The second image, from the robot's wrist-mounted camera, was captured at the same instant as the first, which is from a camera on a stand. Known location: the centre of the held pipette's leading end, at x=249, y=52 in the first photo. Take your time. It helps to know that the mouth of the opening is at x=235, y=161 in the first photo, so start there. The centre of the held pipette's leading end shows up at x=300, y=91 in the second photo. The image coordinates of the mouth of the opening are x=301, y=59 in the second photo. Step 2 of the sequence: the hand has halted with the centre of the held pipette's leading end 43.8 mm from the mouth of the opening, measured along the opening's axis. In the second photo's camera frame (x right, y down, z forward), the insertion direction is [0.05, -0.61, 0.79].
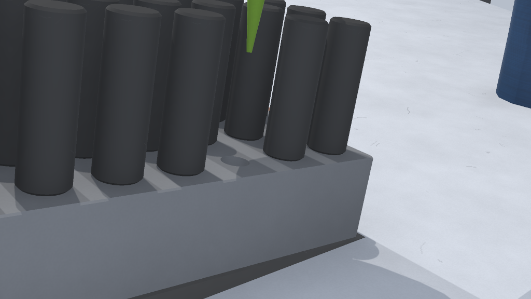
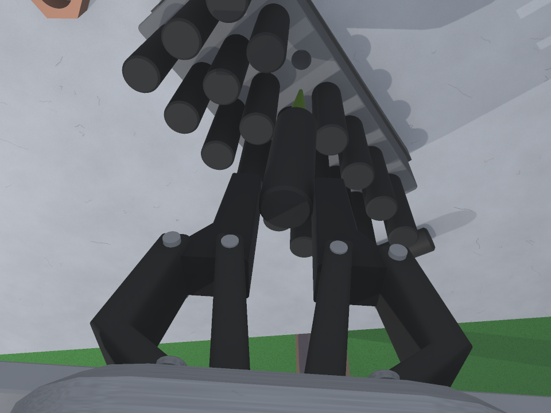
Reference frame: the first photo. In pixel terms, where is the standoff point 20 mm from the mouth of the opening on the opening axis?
x=242, y=112

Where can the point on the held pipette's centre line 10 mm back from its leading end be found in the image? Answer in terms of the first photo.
x=252, y=25

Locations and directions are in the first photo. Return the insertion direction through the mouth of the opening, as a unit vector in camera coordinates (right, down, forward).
[-0.16, 0.94, 0.30]

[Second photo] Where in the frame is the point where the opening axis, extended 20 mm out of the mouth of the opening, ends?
x=301, y=72

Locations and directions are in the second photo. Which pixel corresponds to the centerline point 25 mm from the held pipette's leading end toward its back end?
x=297, y=113

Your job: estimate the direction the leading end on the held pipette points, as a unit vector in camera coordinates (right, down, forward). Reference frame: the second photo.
[0.10, -0.63, 0.77]

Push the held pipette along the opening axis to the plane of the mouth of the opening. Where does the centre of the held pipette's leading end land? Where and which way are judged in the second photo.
x=301, y=61

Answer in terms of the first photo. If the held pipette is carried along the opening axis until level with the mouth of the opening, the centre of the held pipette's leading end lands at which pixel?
x=232, y=160

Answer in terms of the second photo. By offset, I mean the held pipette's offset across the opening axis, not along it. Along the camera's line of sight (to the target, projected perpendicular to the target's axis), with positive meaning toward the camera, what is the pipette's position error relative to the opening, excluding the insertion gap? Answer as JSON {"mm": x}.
{"mm": -1.1}

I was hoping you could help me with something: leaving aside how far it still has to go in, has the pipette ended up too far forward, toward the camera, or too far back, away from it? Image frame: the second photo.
back

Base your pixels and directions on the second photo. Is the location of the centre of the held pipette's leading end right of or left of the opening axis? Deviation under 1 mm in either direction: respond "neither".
neither

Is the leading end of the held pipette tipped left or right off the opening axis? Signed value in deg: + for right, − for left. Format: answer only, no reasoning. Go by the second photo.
3

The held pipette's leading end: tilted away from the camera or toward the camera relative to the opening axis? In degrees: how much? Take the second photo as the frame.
1° toward
